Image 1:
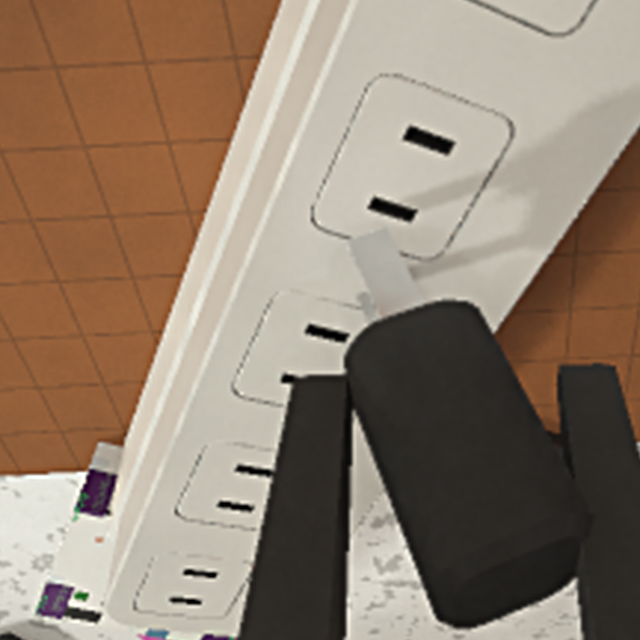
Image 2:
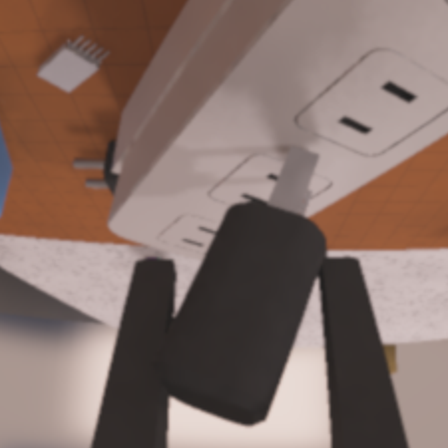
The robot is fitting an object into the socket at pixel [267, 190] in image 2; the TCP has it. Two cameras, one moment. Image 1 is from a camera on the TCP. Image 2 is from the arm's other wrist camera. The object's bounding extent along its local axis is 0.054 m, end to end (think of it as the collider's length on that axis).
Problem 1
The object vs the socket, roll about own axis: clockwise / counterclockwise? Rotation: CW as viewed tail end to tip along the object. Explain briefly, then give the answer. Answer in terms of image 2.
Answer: Across its tip, its midline runs from [288, 166] to [316, 174]
Matched to the socket, that would run from [291, 162] to [313, 178]
So it's rolled about 30° counterclockwise
Final answer: Counterclockwise
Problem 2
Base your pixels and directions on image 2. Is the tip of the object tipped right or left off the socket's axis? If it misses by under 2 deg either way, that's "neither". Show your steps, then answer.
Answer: Tip at [302, 170]
50 mm back along its center line: [215, 385]
If it were straight, that would be at [285, 407]
The difference has a component of 71.0 px left
At about 5.79 px/mm, that's 71.0 / 5.79 = 12.3 mm
Its tail end leans asin(12.3 / 50) = 14° that way, so its tip points right
Final answer: Right
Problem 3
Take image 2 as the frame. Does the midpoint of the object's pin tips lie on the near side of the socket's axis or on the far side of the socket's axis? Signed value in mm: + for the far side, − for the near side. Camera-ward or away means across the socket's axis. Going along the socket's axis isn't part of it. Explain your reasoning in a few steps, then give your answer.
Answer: Image 2: tip at [302, 170], socket at [267, 190]
Image 1: tip at [370, 264], socket at [410, 176]
Let g be the gap along the axis, d the offset away from image 2's camera, and s the offset to the right in image 2
s ≈ 7.8 mm
In image 2 it looks -4.9 mm out along the axis: 0.88 g + 0.47 d - 0.02 s = -4.9
In image 1 it looks 12.2 mm out along the axis: 0.56 g - 0.83 d - 0.03 s = 12.2
Solving: g = 1.9 mm, d = -13.7 mm
Final answer: -13.7
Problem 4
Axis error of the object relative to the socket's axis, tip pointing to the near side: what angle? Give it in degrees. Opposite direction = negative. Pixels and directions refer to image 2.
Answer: -9
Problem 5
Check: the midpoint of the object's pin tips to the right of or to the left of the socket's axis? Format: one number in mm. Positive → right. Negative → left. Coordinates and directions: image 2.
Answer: 7.8
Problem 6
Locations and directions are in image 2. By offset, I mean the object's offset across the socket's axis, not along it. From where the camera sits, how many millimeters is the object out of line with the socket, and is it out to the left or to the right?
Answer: 7.8 mm, to the right
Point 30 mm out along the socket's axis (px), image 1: [434, 318]
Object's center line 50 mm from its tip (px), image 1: [506, 557]
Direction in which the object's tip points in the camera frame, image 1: [-0.37, -0.73, 0.58]
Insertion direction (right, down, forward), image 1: [-0.12, -0.68, 0.73]
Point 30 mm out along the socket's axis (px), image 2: [255, 309]
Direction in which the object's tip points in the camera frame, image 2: [0.35, -0.69, 0.64]
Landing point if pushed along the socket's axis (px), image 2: [302, 163]
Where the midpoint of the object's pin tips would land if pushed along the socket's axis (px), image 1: [369, 256]
